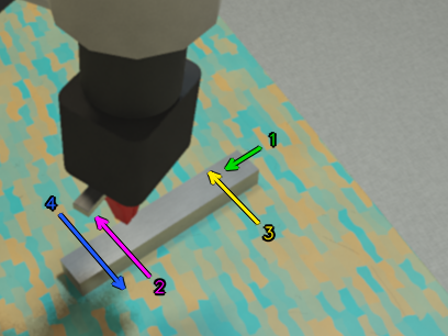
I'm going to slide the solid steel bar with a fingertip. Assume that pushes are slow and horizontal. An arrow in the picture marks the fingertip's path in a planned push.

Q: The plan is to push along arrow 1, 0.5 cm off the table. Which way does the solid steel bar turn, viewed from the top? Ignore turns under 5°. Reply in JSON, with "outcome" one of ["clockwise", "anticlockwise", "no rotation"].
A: {"outcome": "no rotation"}
